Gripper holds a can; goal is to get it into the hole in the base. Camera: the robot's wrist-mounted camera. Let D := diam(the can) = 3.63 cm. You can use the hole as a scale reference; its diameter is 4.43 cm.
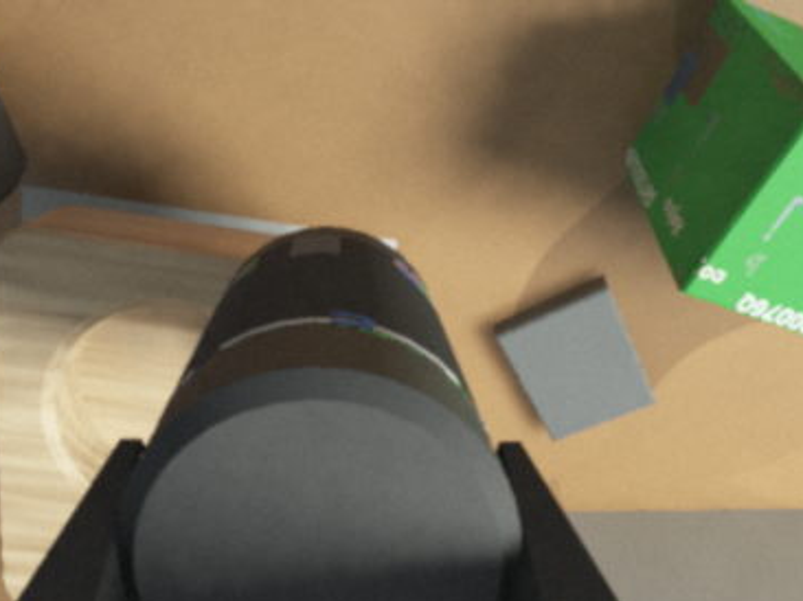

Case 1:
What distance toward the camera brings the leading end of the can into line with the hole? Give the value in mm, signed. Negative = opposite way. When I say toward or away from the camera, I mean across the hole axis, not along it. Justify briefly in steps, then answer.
Leading end at (326, 339), hole at (167, 423)
Gap along the axis ≈ 14.0 mm
Pushed straight in, it lands at (327, 317)
Its miss has a component of 148.5 px toward the camera
Scale that way ≈ 5.13 px/mm
Offset = 148.5 / 5.13 = 28.9 mm
Answer: -28.9
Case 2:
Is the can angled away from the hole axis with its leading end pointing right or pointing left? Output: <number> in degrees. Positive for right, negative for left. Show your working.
Leading end at (326, 339)
50 mm back along its center line: (321, 464)
If it were straight, that would be at (325, 464)
The difference has a component of 3.3 px left
At about 8.83 px/mm, that's 3.3 / 8.83 = 0.4 mm
Its back end leans asin(0.4 / 50) = 0° that way
Answer: 0
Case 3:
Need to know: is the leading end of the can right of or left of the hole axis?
right
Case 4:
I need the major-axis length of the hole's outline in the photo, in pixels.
235 px
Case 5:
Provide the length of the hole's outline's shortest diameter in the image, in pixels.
209 px
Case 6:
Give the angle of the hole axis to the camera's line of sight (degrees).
24°
